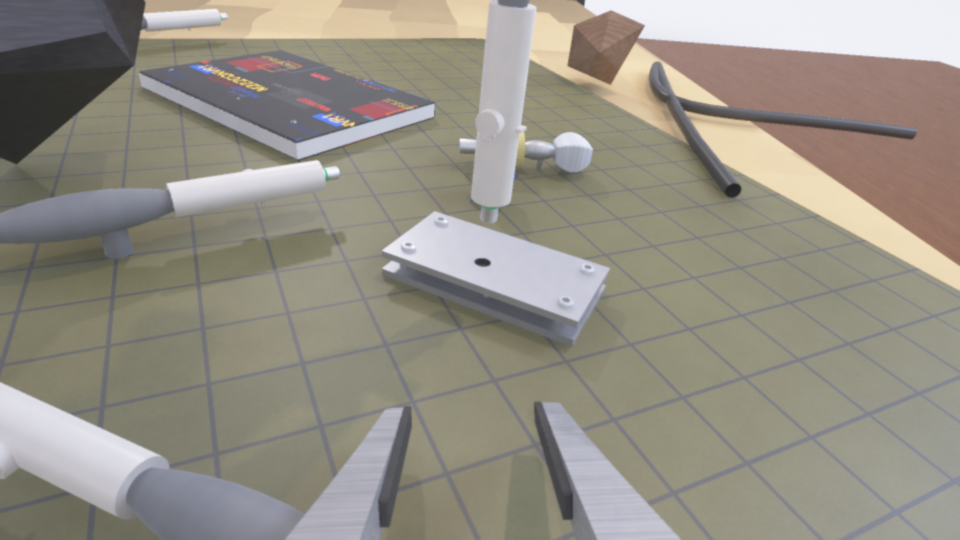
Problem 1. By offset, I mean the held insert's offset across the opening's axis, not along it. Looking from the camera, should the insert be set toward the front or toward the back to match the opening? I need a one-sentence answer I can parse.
It should be set toward the back.

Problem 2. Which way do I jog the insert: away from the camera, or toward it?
away
